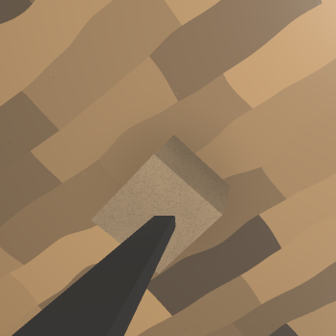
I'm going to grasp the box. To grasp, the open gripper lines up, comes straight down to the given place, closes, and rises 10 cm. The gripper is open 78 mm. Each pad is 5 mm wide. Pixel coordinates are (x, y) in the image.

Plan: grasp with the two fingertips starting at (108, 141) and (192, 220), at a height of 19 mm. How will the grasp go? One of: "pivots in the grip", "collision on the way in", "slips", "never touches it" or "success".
collision on the way in
